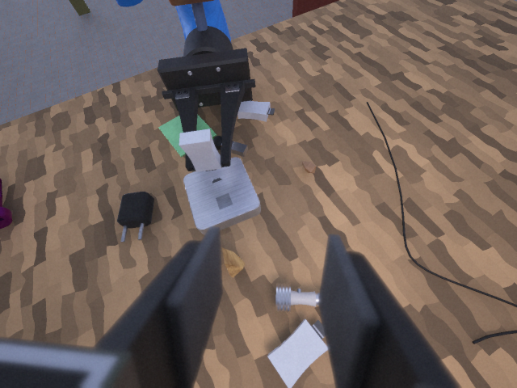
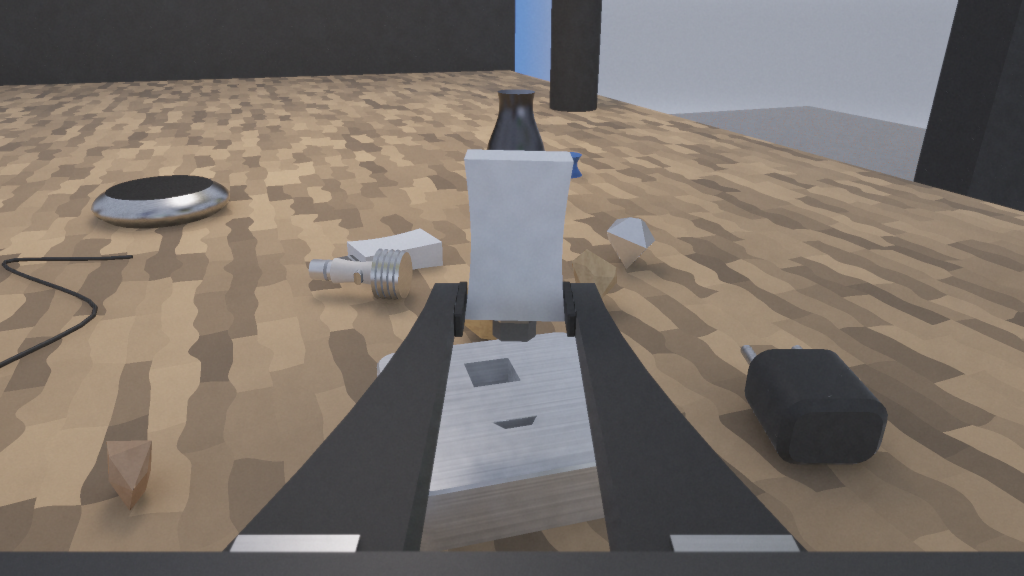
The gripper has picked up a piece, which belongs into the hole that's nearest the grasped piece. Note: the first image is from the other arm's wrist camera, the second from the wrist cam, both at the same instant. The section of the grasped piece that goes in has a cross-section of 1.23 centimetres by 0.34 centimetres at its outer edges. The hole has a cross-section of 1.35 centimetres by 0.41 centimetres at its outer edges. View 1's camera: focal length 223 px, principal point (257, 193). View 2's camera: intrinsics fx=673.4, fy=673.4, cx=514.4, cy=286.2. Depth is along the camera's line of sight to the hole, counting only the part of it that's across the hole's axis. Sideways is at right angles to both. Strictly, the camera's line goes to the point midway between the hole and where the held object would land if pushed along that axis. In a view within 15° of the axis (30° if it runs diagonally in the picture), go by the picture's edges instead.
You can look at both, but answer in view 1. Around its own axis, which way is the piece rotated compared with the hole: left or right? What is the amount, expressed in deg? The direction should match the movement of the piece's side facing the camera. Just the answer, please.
left, 16°
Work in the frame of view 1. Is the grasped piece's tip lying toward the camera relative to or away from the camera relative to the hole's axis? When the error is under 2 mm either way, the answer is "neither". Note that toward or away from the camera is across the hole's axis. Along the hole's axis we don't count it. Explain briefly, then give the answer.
View 1: leading end at (211, 169), hole at (216, 180)
View 2: leading end at (514, 339), hole at (516, 422)
Let g be the gap along the axis, d the offset away from view 1's camera, and s the offset to the right in view 1
s ≈ 0.0 mm
In view 1 it looks 12.7 mm out along the axis: 0.57 g + 0.82 d = 12.7
In view 2 it looks 23.1 mm out along the axis: 0.82 g - 0.53 d - 0.2 s = 23.1
Solving: g = 26.3 mm, d = -2.8 mm
Answer: toward
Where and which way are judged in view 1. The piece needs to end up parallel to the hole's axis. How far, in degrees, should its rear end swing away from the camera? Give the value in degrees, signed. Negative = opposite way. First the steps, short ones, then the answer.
If it were straight, the piece would be seen about 38° from end-on
It's seen about 36° from end-on
Its rear end leans 38 - 36 = 2° toward the camera, so its leading end points away from the camera
Answer: 2
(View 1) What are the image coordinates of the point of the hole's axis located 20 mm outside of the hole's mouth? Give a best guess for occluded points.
(212, 170)
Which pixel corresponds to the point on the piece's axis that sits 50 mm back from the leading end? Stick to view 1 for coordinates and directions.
(195, 138)
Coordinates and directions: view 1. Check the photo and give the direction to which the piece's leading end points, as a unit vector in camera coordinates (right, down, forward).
[0.10, 0.44, 0.89]
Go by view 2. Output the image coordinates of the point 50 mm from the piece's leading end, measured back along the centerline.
(518, 161)
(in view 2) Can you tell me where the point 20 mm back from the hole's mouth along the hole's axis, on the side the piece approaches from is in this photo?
(517, 363)
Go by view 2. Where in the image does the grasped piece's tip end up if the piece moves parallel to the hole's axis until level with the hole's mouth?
(513, 417)
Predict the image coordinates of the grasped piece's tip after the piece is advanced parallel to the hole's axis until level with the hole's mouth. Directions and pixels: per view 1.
(217, 182)
